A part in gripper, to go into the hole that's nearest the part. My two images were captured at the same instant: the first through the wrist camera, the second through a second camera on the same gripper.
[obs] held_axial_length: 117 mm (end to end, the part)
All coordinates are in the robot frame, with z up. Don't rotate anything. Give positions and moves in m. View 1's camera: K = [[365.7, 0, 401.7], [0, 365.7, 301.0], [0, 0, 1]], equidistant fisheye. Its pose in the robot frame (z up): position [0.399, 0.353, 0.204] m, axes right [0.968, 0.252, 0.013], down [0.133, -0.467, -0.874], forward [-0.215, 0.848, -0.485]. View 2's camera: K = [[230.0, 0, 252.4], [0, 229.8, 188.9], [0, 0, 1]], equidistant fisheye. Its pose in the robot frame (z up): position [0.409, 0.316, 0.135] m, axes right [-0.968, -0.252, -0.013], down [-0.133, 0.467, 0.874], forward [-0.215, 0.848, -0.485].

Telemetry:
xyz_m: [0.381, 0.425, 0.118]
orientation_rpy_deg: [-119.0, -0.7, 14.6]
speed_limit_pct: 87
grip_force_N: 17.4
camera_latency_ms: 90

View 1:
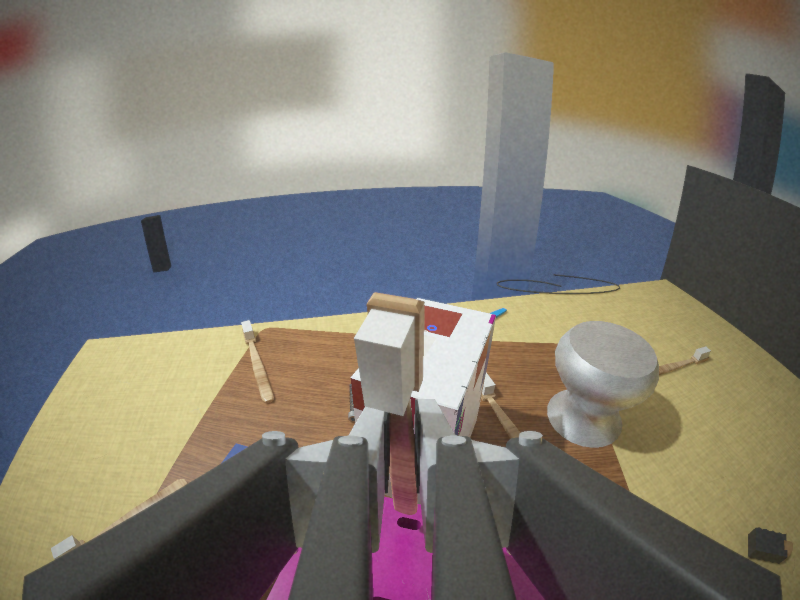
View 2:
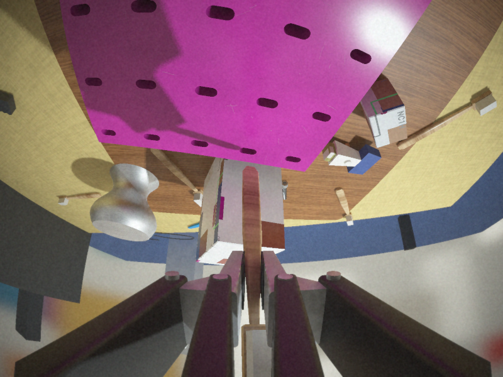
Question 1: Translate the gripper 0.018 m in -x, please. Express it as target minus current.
[-0.018, 0.000, 0.000]
